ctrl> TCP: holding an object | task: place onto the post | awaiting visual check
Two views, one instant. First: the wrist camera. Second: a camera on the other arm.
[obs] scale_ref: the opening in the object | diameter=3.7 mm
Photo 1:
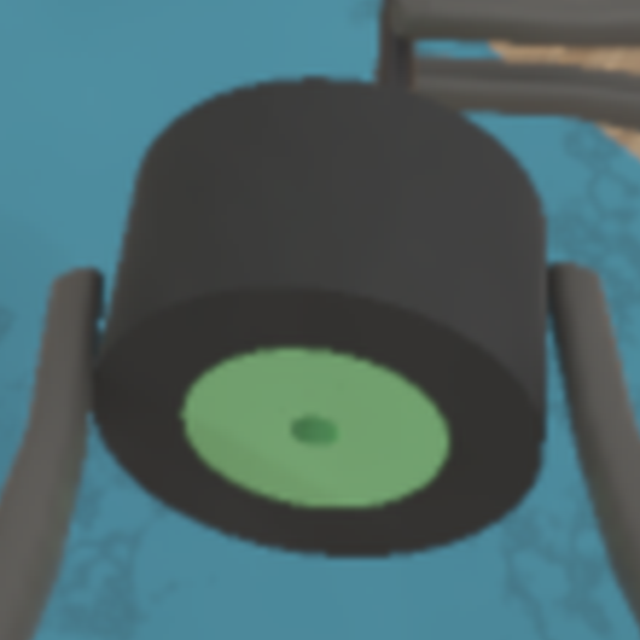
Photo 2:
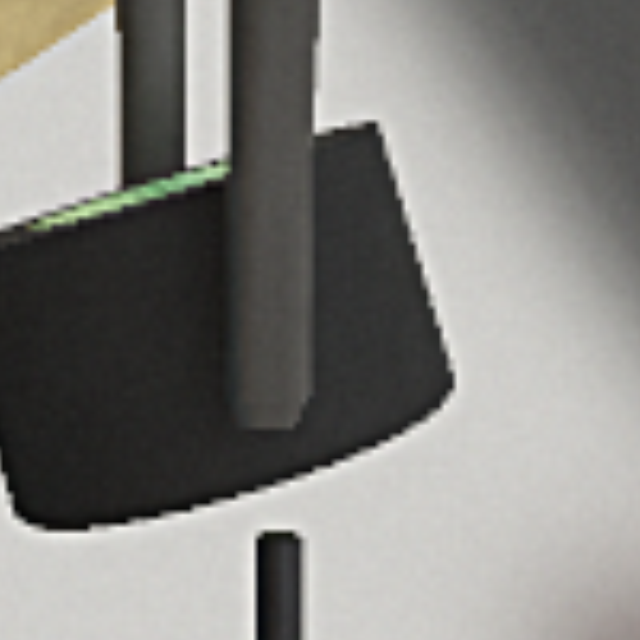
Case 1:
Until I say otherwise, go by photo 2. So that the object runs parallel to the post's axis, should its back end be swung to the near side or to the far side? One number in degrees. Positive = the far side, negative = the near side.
1
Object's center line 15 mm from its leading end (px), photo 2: (176, 255)
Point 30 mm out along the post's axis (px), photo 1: (389, 402)
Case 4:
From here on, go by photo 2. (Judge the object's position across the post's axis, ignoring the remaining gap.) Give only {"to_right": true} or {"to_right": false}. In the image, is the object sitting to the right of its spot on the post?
{"to_right": false}
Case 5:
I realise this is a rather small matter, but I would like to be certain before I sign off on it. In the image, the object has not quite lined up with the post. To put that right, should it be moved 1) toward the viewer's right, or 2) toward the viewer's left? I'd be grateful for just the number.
1
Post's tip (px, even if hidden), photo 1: (394, 156)
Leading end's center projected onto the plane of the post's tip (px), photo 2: (237, 525)
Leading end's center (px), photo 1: (338, 212)
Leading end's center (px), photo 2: (237, 453)
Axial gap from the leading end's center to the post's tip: 5.2 mm
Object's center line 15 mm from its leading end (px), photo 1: (321, 372)
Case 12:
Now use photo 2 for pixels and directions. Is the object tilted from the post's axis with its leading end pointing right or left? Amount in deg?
Right, 16°
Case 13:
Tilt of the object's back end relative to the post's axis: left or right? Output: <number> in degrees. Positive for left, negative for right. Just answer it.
16
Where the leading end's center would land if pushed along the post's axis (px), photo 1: (340, 175)
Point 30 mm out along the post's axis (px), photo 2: (276, 110)
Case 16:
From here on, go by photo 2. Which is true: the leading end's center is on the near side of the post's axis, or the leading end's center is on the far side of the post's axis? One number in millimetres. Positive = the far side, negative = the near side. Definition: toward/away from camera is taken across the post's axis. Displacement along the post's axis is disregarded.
3.9
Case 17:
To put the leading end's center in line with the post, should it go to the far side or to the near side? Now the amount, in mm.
Near side, 3.9 mm
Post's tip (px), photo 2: (278, 536)
